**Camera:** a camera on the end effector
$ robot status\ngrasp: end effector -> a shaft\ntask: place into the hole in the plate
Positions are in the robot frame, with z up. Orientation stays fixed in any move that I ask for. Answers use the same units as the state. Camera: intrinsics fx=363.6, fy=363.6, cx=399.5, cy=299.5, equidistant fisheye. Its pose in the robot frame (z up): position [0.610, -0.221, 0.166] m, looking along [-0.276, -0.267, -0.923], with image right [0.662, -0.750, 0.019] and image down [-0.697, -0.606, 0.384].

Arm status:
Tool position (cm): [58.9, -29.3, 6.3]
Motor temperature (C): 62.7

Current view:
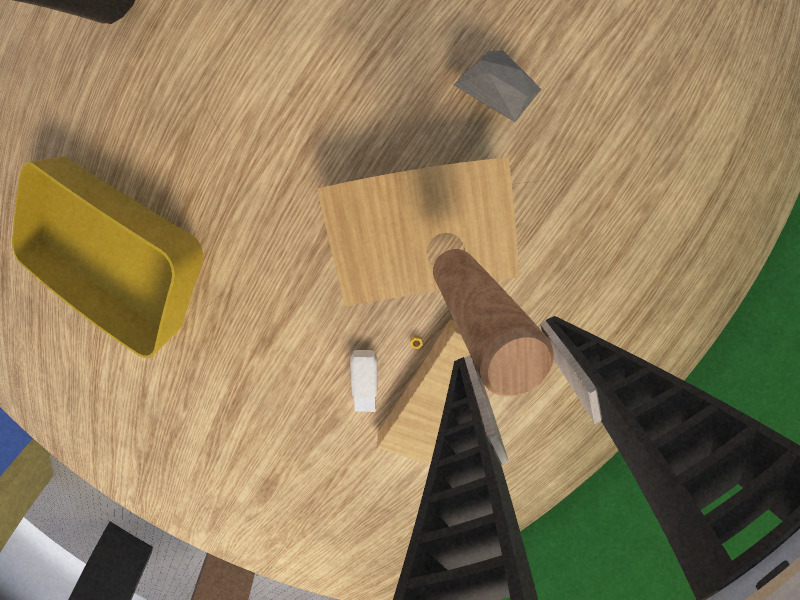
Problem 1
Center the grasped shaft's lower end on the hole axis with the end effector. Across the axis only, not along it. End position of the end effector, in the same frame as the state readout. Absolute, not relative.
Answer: [59.0, -29.2, 6.3]
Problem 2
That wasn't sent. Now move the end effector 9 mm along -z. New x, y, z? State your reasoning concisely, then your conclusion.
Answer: Now at [58.9, -29.3, 6.3]
Move by [0.0, 0.0, -0.9]
x: 58.9 + 0.0 = 58.9
y: -29.3 + 0.0 = -29.3
z: 6.3 - 0.9 = 5.4
Answer: [58.9, -29.3, 5.4]
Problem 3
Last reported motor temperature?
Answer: 62.7 C
